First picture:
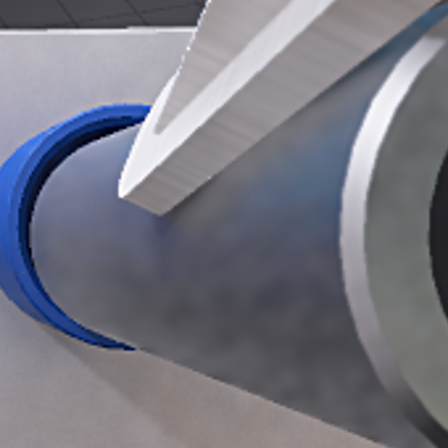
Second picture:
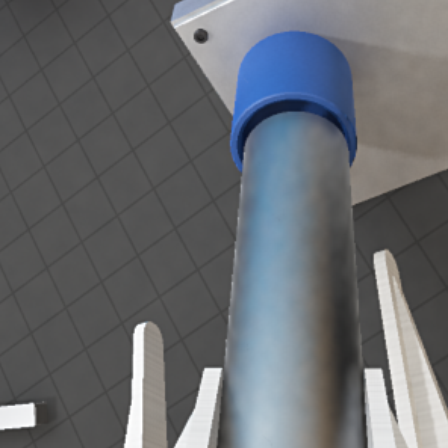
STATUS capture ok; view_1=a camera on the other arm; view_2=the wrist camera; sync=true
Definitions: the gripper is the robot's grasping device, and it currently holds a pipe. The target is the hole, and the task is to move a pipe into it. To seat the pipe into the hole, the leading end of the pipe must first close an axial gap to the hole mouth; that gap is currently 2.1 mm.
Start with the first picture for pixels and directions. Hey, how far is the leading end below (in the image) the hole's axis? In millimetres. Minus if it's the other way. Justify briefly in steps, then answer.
Leading end at (131, 236), hole at (127, 226)
Gap along the axis ≈ 2.1 mm
Pushed straight in, it lands at (128, 236)
Its miss has a component of 10.1 px down in the image
Scale that way ≈ 7.61 px/mm
Offset = 10.1 / 7.61 = 1.3 mm
=> +1.3
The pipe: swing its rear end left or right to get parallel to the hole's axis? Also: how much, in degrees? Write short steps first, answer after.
Leading end at (131, 236)
50 mm back along its center line: (240, 236)
If it were straight, that would be at (240, 236)
The difference has a component of 0.0 px left
At about 10.59 px/mm, that's 0.0 / 10.59 = 0.0 mm
Its rear end leans asin(0.0 / 50) = 0° that way
=> 0°
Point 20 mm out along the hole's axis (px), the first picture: (162, 225)
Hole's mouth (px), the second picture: (293, 146)
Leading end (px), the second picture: (296, 155)
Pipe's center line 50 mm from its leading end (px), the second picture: (294, 293)
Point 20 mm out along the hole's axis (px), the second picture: (292, 195)
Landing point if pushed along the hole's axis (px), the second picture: (296, 150)
